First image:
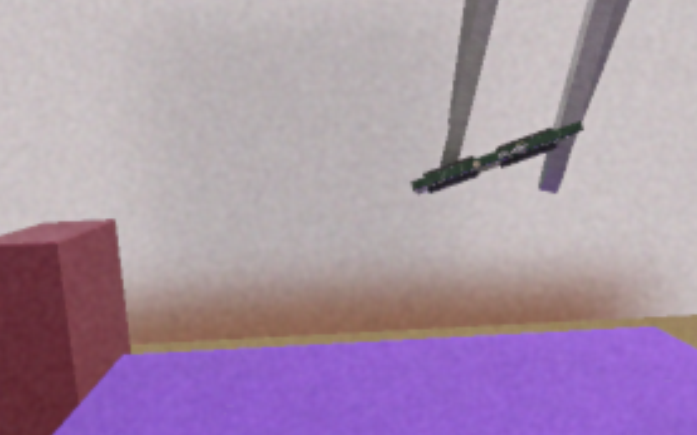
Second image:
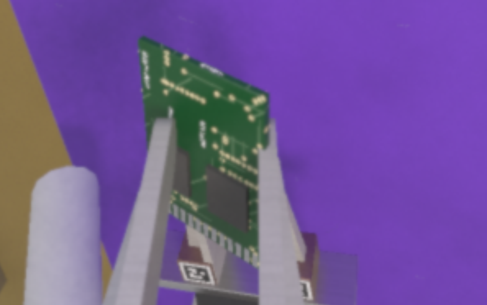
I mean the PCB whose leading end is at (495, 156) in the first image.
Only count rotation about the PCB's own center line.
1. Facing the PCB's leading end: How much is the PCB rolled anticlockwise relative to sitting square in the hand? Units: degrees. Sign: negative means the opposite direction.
31.8
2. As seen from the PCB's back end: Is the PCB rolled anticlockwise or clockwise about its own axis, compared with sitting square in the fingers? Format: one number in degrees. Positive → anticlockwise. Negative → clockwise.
-31.8
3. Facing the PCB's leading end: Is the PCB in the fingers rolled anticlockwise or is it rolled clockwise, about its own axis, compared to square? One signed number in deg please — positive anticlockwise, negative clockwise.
31.8
